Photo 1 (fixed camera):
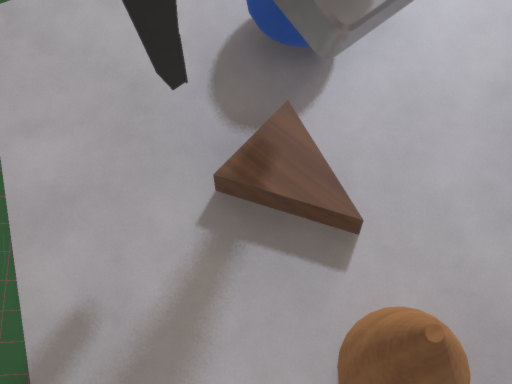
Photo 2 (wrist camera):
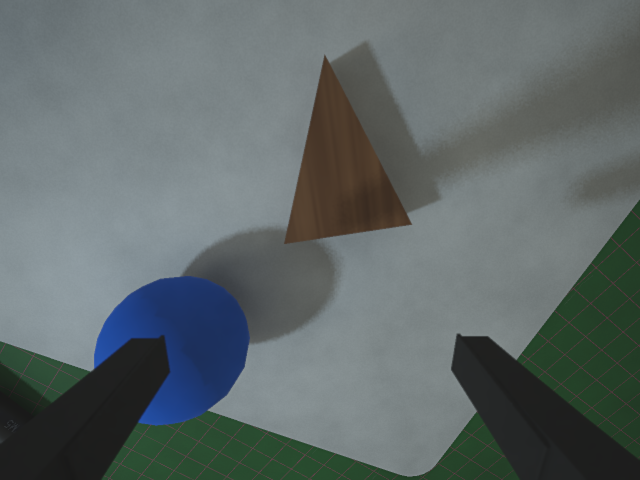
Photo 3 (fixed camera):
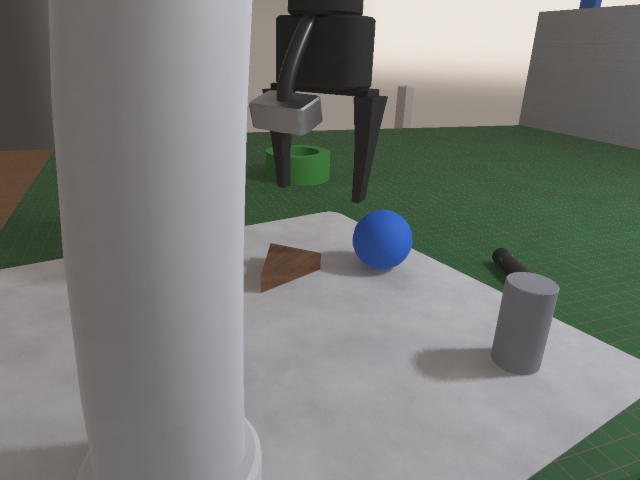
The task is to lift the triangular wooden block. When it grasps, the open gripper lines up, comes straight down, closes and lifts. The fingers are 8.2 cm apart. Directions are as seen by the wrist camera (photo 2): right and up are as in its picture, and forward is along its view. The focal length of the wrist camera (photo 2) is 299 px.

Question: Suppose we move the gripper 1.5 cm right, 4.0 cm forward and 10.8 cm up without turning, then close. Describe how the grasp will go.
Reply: It's held firmly, and lifts cleanly.

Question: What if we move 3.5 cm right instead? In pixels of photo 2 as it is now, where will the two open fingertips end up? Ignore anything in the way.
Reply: (292, 353) and (574, 351)
